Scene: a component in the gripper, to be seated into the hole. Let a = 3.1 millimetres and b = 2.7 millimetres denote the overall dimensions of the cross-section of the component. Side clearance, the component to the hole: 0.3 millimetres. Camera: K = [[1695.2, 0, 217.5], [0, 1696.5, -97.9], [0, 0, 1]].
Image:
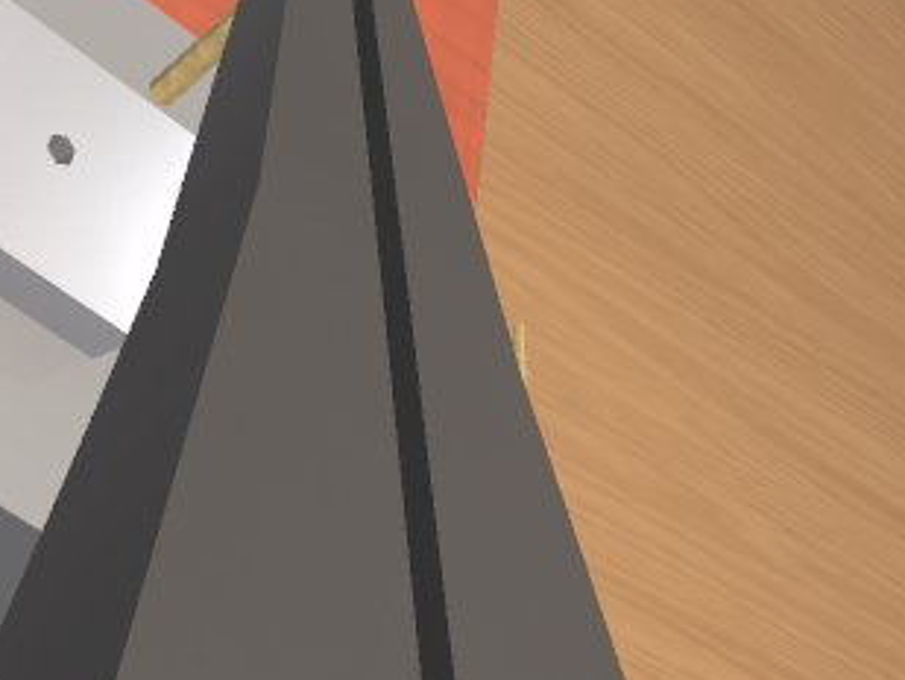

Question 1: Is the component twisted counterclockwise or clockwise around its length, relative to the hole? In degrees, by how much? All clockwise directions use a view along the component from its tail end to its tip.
Can't tell exactly from this view: probably between 16 degrees clockwise and 14 degrees counterclockwise. A closer look or another angle would help.

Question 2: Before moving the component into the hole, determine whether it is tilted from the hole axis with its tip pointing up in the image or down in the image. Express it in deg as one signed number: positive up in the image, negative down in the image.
-10

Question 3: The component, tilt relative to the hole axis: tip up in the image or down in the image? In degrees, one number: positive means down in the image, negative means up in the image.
10

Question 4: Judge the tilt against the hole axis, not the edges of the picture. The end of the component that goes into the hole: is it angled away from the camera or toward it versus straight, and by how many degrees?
Toward the camera, 17°

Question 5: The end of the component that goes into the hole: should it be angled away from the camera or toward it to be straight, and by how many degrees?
Away from the camera, 17°

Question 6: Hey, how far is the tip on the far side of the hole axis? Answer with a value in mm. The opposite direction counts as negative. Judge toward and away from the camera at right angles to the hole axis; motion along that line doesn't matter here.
0.7

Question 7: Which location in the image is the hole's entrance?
[61, 149]

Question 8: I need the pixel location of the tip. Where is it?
[158, 95]

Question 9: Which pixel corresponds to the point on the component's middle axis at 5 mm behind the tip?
[190, 66]

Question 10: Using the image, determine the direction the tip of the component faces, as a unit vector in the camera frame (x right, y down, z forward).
[-0.66, 0.63, 0.41]

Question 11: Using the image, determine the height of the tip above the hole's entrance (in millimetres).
16.9 mm

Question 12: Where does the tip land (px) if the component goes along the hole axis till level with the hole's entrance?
[66, 148]

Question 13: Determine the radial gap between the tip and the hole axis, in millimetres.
0.7 mm
